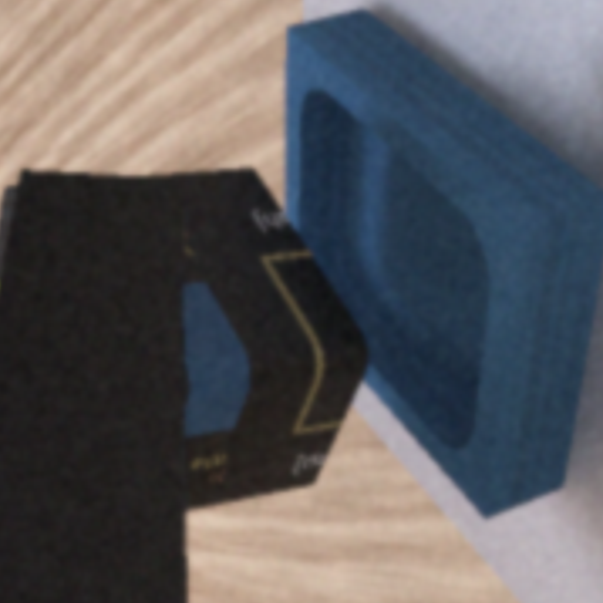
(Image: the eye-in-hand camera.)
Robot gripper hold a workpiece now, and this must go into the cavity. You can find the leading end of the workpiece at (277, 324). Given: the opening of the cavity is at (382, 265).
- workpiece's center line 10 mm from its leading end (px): (203, 335)
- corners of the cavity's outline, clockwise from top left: (300, 69), (496, 240), (468, 473), (297, 283)
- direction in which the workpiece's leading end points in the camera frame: [0.87, -0.11, 0.47]
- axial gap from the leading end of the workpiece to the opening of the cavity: 12 mm
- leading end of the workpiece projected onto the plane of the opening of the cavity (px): (360, 297)
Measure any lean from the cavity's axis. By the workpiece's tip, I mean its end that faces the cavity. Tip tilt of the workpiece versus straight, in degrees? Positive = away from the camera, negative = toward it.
+8°
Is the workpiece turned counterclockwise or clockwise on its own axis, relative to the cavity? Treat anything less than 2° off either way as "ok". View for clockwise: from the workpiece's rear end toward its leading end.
clockwise
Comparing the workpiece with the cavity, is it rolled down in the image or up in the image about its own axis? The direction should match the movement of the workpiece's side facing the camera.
down
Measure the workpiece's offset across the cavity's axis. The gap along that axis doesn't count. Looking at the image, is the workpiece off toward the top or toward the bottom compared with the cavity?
It's off toward the bottom of the image.
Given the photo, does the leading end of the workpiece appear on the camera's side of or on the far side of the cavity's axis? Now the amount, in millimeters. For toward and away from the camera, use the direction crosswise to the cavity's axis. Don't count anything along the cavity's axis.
8 mm to the far side
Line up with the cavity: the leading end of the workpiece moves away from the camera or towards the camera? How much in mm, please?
8 mm towards
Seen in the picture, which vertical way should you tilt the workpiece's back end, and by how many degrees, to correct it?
Down, 9°
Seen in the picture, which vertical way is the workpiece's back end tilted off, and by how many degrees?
Up, 9°
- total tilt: 12°
